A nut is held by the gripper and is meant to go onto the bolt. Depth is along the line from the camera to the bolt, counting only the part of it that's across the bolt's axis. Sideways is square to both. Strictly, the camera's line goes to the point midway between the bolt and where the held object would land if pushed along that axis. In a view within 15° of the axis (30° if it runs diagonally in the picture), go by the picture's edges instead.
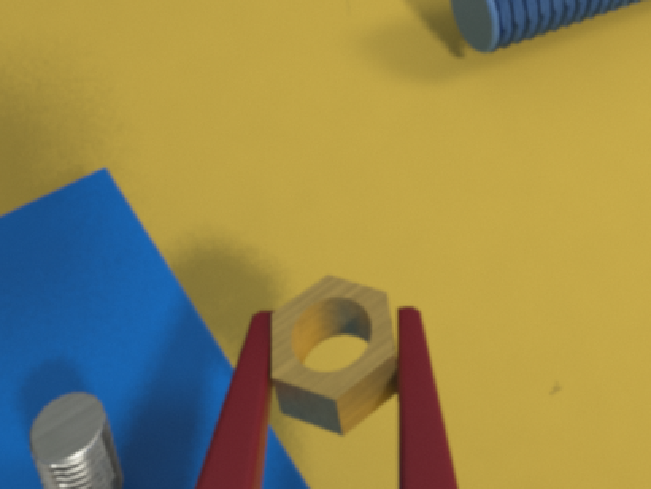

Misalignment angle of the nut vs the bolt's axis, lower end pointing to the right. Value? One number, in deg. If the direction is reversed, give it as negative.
5

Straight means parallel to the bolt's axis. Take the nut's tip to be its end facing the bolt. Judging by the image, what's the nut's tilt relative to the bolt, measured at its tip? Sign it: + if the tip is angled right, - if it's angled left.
5°
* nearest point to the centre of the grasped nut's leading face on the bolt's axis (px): [60, 406]
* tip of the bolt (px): [66, 425]
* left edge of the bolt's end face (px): [28, 438]
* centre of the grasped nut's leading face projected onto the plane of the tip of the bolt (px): [340, 390]
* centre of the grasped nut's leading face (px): [339, 371]
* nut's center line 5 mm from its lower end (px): [333, 343]
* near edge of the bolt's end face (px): [68, 459]
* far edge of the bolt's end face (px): [65, 392]
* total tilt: 6 deg
